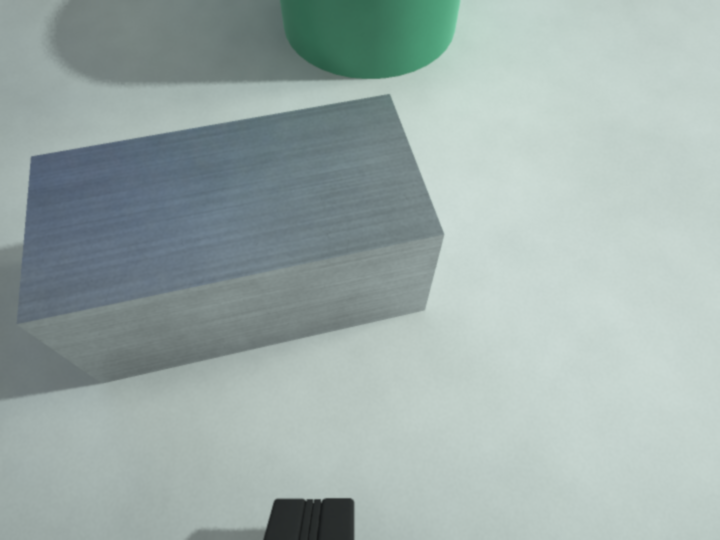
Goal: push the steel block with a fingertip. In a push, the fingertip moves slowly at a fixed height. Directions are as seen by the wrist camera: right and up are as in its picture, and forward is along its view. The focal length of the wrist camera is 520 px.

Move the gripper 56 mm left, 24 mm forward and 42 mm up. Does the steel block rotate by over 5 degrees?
Yes.

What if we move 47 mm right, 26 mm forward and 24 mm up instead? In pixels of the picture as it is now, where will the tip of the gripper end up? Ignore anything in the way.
(497, 388)
